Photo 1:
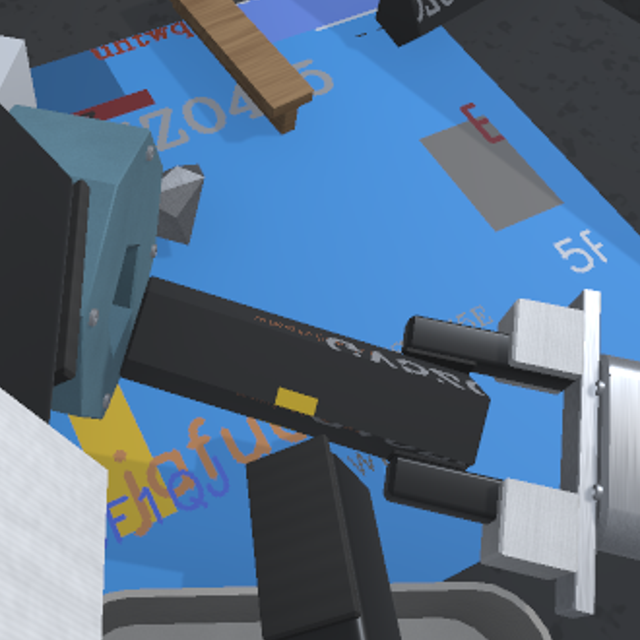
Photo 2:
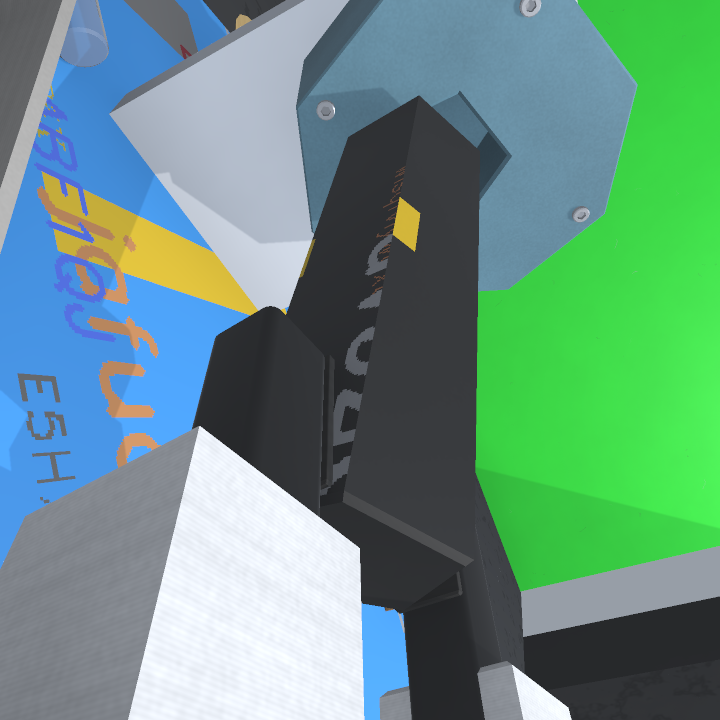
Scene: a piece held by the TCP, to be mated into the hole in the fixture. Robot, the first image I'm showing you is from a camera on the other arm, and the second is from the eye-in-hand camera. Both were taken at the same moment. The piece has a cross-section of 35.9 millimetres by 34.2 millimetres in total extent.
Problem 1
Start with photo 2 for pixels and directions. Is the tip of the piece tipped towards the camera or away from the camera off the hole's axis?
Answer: towards
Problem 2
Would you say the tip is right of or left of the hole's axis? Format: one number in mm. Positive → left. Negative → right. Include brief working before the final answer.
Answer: Tip at (411, 162), hole at (438, 166)
Gap along the axis ≈ 4.8 mm
Pushed straight in, it lands at (410, 155)
Its miss has a component of 24.5 px left
Scale that way ≈ 3.54 px/mm
Offset = 24.5 / 3.54 = 6.9 mm
So: 6.9
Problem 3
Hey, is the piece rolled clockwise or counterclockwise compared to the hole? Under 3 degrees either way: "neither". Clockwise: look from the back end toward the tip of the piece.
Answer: counterclockwise
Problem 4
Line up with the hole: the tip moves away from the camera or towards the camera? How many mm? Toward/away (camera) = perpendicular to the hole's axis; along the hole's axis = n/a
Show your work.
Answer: Photo 2: tip at (411, 162), hole at (438, 166)
Photo 1: tip at (134, 324), hole at (124, 295)
Let g be the gap along the axis, d the offset away from photo 2's camera, and s the offset to the right in photo 2
s ≈ -6.9 mm
In photo 2 it looks -3.5 mm out along the axis: 0.42 g + 0.91 d + 0.04 s = -3.5
In photo 1 it looks 5.1 mm out along the axis: 0.98 g + 0.11 d - 0.14 s = 5.1
Solving: g = 4.9 mm, d = -5.8 mm
So: away, 5.8 mm
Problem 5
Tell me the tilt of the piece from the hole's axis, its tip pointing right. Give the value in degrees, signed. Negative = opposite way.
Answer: 11
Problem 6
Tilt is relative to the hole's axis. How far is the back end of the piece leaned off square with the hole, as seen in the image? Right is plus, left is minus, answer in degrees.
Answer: -11°
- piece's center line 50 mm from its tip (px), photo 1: (277, 369)
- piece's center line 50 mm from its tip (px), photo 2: (391, 273)
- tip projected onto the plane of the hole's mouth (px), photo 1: (120, 321)
